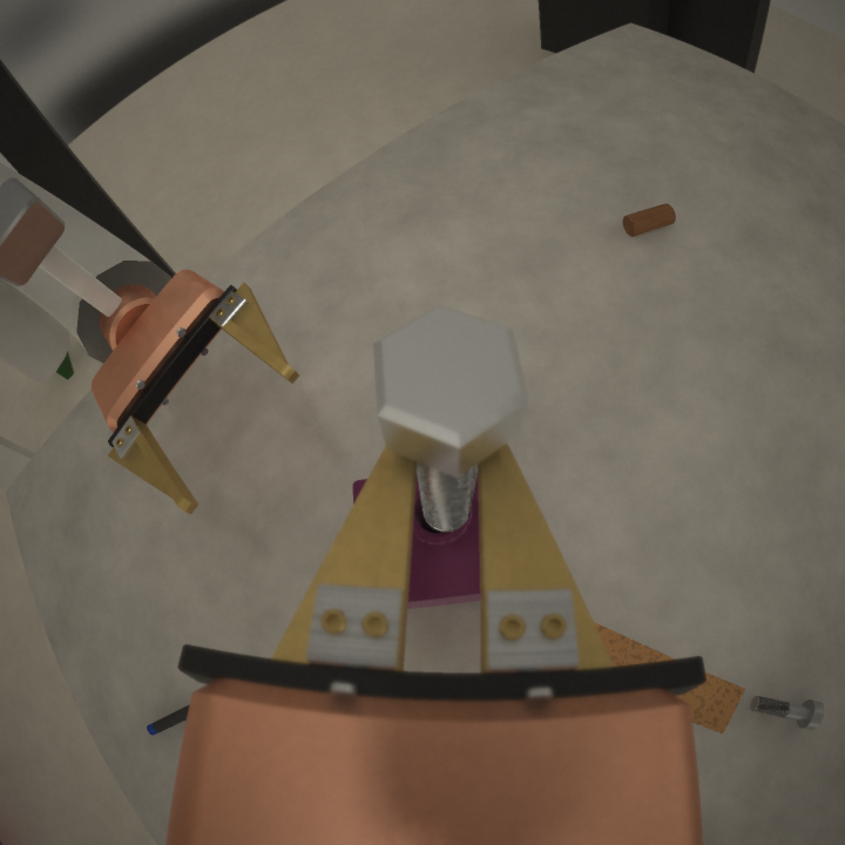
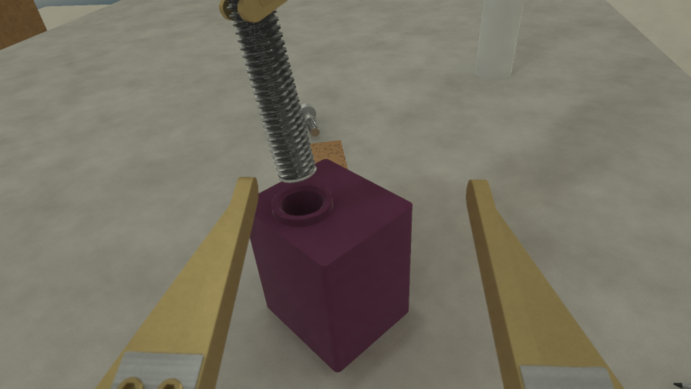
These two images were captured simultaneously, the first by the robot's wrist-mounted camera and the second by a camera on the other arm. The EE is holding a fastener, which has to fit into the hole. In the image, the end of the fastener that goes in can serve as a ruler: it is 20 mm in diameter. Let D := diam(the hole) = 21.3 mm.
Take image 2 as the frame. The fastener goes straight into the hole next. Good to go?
Not yet. Tilt the fastener's back end 6° to the right and 6° toward the viewer, pivoting on its lower end. Move the fastener 0.7 cm toward the viewer. Then push it straight in.
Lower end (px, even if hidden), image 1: [446, 509]
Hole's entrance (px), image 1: [436, 509]
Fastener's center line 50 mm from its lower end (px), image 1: [447, 468]
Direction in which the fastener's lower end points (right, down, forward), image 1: [0.04, 0.43, 0.90]
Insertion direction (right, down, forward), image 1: [0.18, 0.39, 0.90]
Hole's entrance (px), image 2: [301, 199]
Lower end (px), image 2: [297, 173]
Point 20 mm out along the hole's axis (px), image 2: [296, 166]
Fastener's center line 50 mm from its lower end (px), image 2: [270, 74]
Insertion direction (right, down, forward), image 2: [0.07, 0.80, 0.59]
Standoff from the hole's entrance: 1.1 cm
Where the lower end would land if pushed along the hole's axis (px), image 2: [300, 192]
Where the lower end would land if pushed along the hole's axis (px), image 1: [450, 515]
